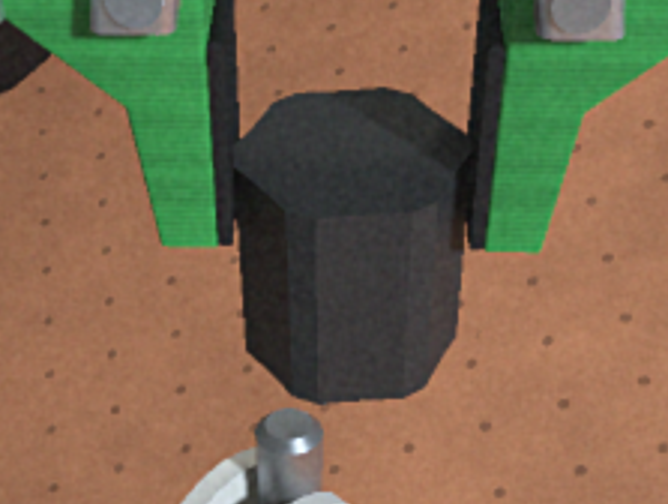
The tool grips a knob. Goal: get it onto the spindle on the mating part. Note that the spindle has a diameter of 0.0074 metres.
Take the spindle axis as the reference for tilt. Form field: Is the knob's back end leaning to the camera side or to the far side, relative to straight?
The back end leans 2° to the camera side.
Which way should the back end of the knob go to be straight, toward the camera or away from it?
Away from the camera, by 2°.
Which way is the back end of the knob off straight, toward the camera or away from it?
Toward the camera, by 2°.
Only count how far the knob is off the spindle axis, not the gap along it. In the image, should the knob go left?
Yes
